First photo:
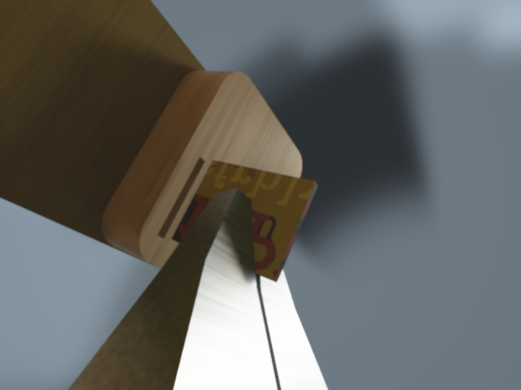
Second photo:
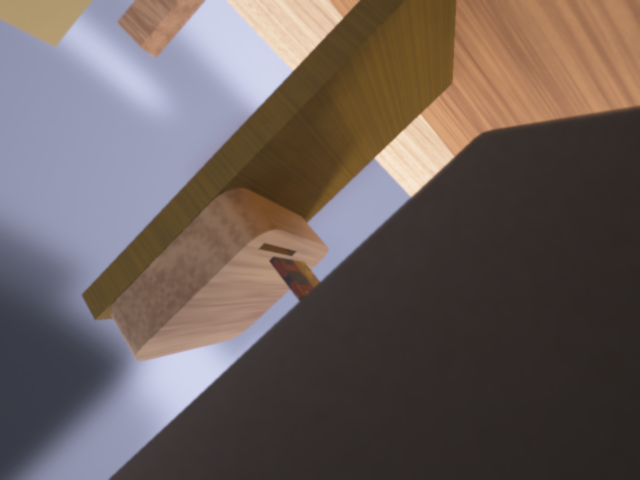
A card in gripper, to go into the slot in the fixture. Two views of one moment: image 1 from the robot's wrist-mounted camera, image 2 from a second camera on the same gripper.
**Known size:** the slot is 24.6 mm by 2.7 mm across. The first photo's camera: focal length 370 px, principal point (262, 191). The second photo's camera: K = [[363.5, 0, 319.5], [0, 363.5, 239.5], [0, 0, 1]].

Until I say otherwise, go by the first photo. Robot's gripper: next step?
It's lined up and straight, so push it straight in.
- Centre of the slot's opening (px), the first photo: (182, 196)
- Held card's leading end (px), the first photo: (194, 199)
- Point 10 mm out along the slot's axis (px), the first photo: (208, 204)
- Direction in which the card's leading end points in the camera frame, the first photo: [-0.81, -0.20, 0.55]
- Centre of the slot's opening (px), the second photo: (279, 250)
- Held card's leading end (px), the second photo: (288, 261)
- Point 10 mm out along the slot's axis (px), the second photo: (298, 274)
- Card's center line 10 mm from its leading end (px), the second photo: (307, 285)
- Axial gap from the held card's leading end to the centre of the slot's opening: 4.6 mm
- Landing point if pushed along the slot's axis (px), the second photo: (279, 250)
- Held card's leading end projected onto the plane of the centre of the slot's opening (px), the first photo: (182, 196)
